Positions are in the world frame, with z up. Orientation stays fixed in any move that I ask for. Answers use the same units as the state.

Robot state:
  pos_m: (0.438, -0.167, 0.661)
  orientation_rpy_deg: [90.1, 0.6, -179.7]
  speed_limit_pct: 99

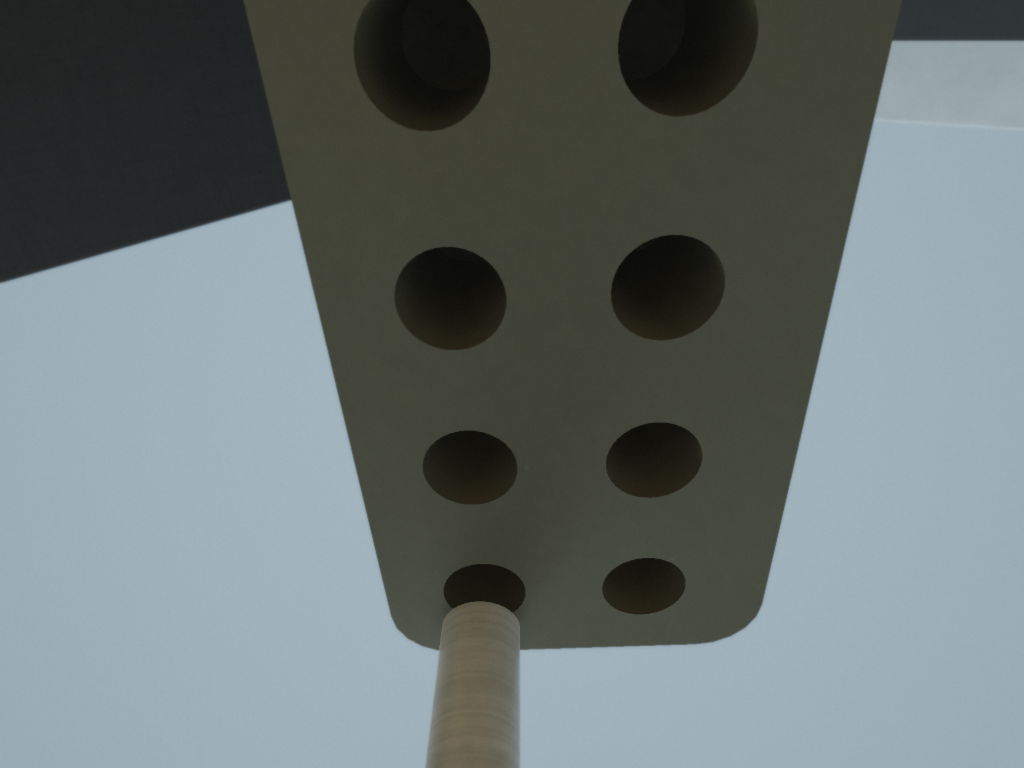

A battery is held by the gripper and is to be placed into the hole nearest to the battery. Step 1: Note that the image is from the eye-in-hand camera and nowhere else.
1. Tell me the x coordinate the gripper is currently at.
0.438 m
